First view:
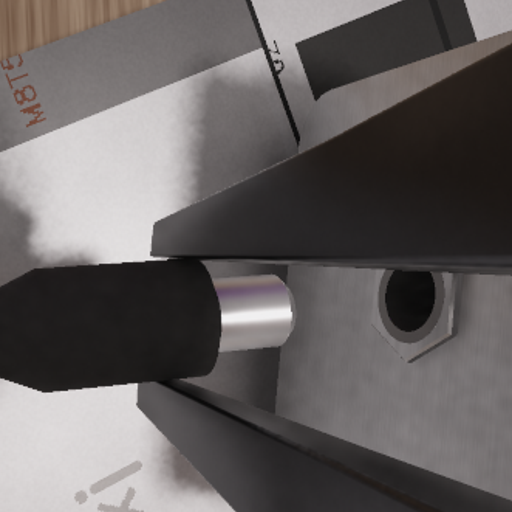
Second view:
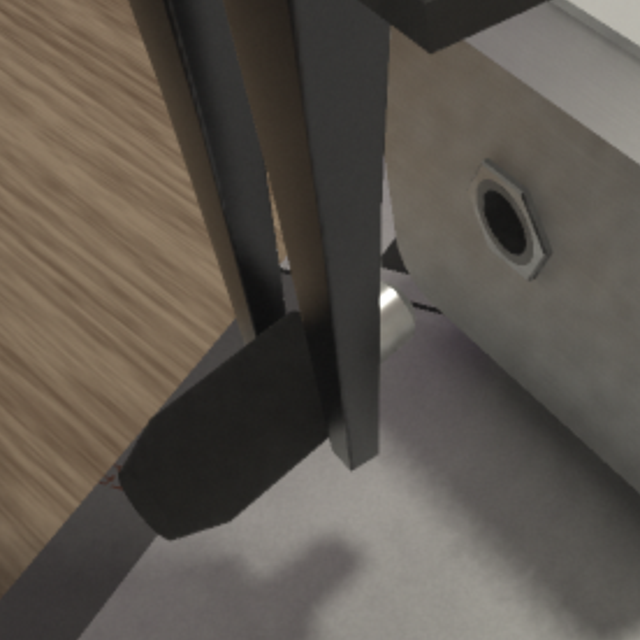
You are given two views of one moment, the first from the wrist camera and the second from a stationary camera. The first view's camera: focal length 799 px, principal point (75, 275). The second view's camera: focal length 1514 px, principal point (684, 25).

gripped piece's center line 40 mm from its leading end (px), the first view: (22, 331)
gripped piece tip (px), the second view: (397, 302)
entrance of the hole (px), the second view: (504, 222)
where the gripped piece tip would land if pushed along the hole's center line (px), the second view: (519, 234)
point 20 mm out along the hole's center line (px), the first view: (300, 285)
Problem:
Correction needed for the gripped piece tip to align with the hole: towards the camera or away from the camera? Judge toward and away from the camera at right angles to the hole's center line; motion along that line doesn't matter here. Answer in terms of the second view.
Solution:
away
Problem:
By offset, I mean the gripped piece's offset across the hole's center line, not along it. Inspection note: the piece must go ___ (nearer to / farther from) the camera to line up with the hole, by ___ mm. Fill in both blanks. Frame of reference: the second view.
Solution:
Farther from, 2.7 mm
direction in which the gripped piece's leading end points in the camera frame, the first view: [0.97, -0.07, 0.22]
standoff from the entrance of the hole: 22.6 mm
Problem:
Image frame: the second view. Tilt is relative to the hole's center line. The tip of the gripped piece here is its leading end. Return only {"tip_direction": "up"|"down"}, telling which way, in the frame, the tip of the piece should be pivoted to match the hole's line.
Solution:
{"tip_direction": "down"}
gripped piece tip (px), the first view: (283, 309)
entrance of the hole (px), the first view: (409, 295)
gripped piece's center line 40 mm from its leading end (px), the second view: (174, 482)
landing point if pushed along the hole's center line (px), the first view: (407, 319)
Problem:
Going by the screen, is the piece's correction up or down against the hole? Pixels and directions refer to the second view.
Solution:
The correction is up on the screen.
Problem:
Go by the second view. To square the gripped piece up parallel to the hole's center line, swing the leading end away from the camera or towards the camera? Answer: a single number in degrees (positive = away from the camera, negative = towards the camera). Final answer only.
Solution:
-4
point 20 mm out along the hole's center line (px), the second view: (397, 281)
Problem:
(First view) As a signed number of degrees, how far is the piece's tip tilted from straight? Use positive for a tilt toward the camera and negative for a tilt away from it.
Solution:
+4°
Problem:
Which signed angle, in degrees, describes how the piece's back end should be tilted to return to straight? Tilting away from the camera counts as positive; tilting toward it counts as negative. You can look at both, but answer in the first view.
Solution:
-4°
